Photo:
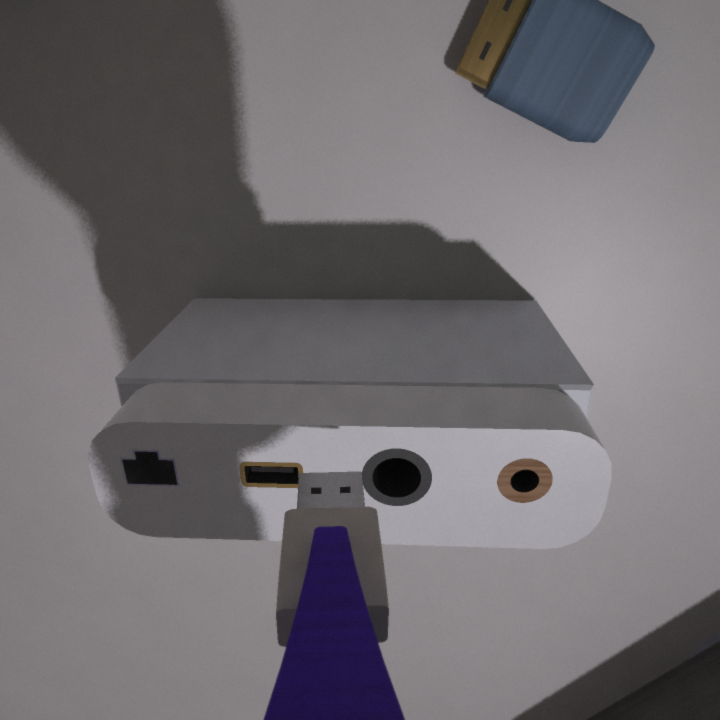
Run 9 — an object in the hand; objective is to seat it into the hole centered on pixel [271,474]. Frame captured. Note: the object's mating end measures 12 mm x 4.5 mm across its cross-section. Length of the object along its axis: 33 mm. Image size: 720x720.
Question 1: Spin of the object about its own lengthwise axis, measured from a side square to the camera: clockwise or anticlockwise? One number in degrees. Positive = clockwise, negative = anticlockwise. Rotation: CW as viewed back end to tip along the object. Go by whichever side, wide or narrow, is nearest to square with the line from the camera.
0

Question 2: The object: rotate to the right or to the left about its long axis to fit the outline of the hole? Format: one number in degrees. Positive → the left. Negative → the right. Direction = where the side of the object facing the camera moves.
+1

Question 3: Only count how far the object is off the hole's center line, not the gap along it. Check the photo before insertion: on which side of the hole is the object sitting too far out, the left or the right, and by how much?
The right, 12 mm

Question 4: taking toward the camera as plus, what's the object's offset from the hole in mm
+14 mm

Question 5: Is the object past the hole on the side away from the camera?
No
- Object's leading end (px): (330, 480)
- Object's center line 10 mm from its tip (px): (331, 516)
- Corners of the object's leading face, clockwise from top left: (298, 472), (361, 470), (361, 489), (299, 491)
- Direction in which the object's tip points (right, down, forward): [-0.06, -0.43, 0.90]
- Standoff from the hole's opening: 15 mm
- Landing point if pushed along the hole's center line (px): (337, 438)
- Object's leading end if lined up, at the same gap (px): (257, 520)
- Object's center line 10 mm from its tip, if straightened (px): (324, 515)
